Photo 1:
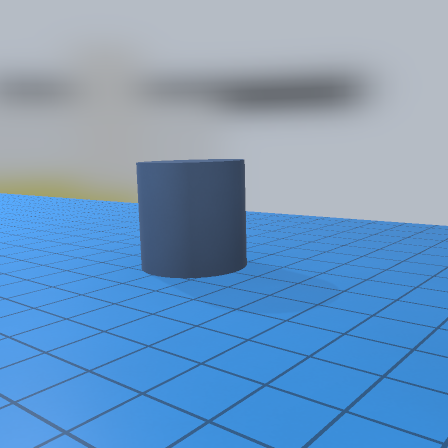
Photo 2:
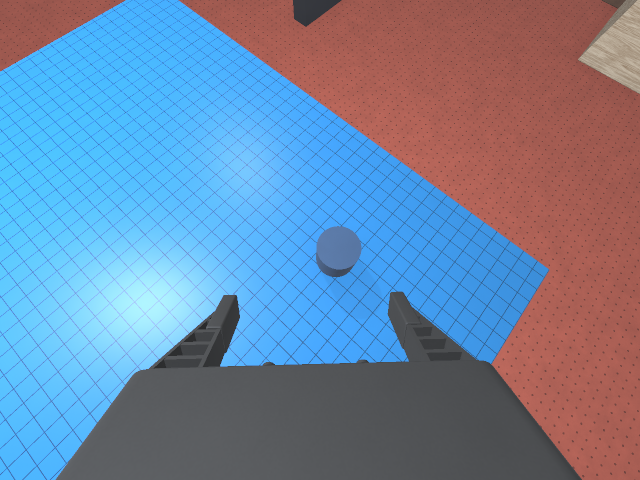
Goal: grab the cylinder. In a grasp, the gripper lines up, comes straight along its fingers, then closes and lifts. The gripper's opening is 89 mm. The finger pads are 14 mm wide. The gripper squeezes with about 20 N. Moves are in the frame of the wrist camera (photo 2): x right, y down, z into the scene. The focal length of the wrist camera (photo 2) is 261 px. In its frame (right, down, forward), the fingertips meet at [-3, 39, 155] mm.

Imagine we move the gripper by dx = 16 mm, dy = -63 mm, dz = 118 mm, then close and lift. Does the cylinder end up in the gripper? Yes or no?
No

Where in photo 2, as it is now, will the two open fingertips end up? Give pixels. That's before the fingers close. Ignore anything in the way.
[289, 217] and [374, 216]

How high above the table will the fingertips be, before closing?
40 mm
